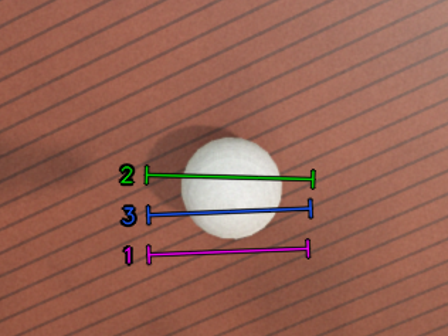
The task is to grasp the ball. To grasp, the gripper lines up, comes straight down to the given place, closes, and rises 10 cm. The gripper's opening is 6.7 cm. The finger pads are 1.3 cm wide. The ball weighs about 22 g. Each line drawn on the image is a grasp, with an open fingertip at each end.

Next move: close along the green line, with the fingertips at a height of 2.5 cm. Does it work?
Yes.
